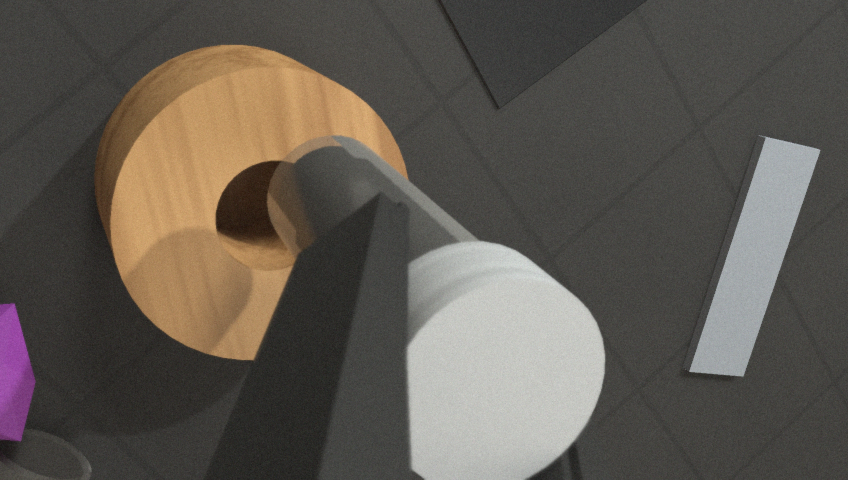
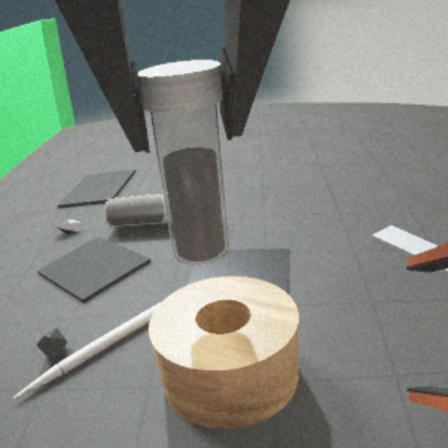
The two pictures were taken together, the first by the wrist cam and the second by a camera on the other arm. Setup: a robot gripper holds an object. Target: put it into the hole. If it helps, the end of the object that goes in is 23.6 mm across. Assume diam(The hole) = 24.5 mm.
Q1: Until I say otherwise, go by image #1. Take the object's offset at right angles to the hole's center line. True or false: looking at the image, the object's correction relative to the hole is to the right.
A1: False
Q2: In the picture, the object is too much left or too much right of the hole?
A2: Too much right
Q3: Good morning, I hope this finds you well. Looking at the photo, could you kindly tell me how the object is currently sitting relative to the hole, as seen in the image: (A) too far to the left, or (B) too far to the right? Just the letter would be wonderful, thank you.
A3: B
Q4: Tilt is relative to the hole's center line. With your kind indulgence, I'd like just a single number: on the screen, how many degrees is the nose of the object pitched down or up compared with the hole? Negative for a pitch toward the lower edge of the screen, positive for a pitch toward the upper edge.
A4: +2°
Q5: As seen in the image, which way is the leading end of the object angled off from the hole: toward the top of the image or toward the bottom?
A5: top
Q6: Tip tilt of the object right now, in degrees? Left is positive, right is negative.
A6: -2°
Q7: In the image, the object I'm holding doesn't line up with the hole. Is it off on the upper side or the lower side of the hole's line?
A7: upper
